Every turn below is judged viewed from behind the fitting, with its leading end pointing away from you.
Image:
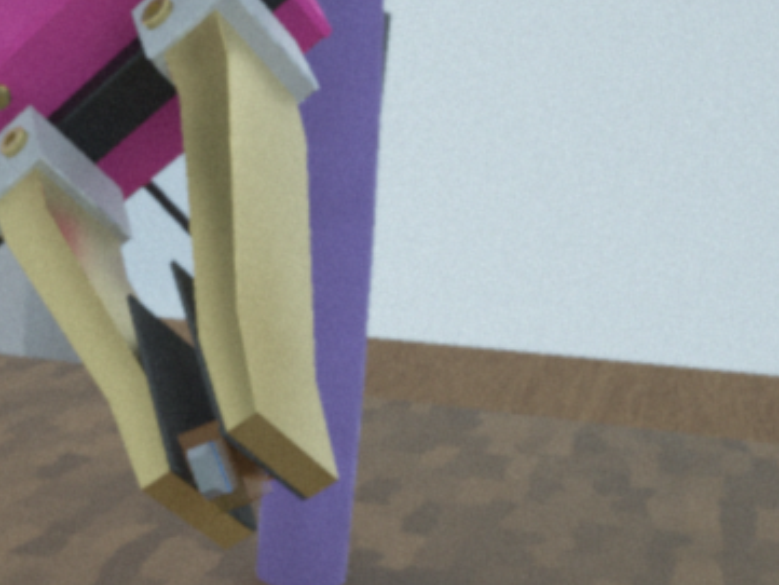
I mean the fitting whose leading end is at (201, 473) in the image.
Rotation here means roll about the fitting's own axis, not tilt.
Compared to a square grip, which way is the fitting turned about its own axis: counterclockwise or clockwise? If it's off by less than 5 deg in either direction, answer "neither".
counterclockwise
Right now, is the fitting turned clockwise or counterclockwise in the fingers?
counterclockwise
